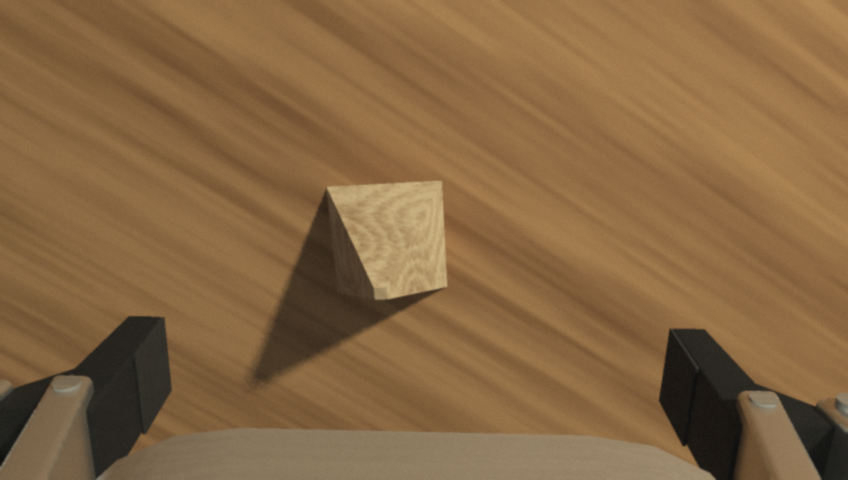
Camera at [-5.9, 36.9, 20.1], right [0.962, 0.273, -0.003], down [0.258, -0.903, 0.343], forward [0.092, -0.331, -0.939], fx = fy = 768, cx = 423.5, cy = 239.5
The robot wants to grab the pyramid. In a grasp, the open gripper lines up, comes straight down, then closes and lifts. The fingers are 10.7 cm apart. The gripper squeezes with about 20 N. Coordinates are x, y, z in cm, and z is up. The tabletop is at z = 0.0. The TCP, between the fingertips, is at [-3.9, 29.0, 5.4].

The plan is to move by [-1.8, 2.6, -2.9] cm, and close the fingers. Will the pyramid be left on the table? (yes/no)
yes

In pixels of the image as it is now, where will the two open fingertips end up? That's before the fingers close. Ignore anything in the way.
[147, 184] and [597, 194]

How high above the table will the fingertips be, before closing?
2.5 cm

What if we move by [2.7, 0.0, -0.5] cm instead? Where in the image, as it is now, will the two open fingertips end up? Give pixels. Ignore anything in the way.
[296, 373] and [770, 383]

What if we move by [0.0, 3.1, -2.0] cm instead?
[218, 195] and [687, 207]

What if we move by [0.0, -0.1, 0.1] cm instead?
[166, 359] and [663, 371]

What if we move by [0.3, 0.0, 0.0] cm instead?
[181, 357] and [675, 368]
